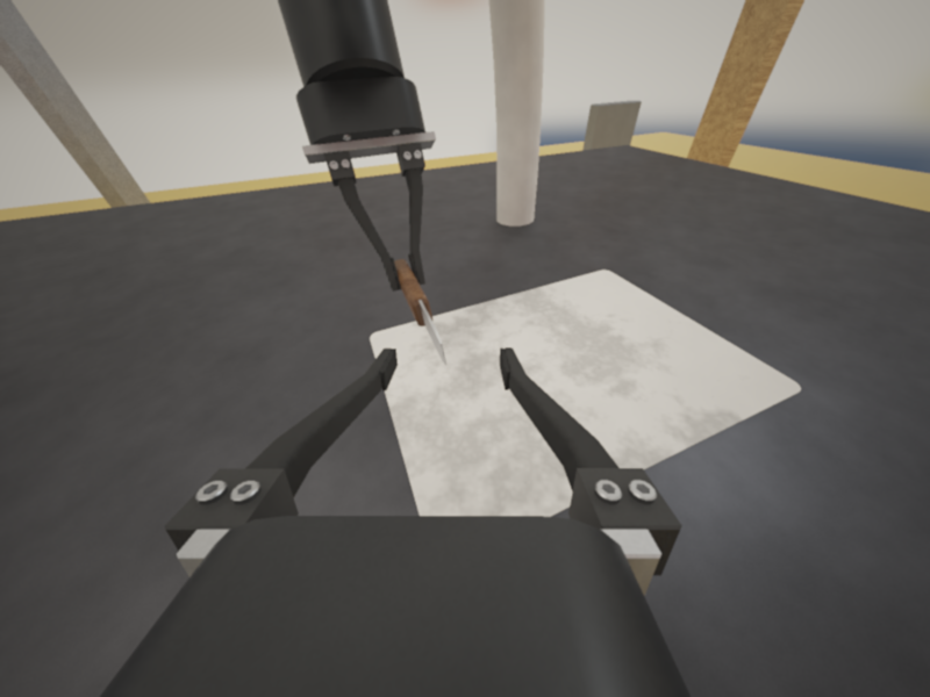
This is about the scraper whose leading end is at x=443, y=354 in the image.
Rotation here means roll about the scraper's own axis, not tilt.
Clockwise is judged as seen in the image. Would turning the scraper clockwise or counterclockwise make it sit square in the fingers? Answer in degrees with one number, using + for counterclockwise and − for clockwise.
-5
